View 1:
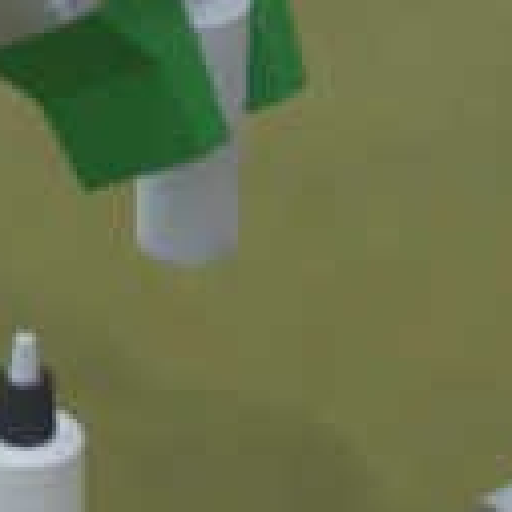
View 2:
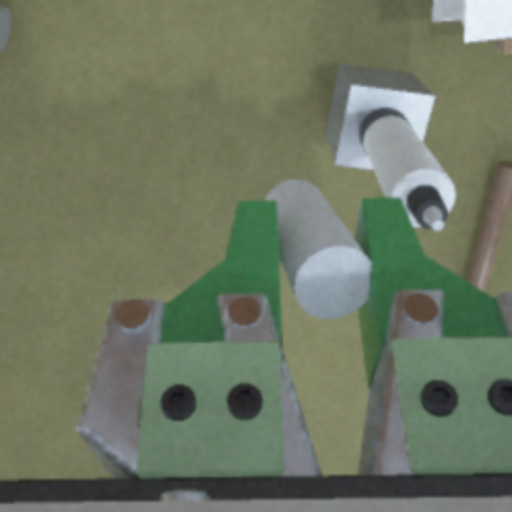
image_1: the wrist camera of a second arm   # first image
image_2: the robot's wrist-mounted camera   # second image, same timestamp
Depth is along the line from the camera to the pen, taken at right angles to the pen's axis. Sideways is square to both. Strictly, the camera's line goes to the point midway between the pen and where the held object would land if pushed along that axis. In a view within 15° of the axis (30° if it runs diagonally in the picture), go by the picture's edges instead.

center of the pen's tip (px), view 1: [24, 337]
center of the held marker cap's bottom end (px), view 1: [187, 238]
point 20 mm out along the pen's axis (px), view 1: [24, 165]
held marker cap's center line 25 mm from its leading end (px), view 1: [192, 43]
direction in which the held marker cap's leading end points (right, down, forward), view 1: [0.04, 0.68, 0.73]
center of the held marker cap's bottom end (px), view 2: [293, 209]
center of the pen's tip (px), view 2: [438, 225]
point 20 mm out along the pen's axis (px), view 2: [468, 278]
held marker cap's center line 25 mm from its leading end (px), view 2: [326, 268]
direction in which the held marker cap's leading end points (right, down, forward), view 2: [-0.14, -0.42, 0.90]
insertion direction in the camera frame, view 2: [0.01, -0.47, 0.88]
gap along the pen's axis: 2.2 mm
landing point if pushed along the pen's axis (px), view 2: [292, 204]
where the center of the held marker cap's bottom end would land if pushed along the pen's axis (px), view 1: [186, 255]

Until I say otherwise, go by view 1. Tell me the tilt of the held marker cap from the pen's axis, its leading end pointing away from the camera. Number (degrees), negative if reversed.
9

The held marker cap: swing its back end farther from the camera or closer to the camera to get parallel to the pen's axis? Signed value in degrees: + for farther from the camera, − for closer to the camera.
9

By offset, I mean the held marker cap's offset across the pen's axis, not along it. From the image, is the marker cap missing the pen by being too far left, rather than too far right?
No

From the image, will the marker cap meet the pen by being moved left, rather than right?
Yes

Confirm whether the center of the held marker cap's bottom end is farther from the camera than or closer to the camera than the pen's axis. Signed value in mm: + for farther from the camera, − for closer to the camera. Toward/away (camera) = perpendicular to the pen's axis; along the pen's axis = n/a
22.1

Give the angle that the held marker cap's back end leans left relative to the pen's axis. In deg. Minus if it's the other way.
2

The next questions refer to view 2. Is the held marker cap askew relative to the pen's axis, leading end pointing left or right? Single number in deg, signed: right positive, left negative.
-9

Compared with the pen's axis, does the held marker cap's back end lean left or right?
right
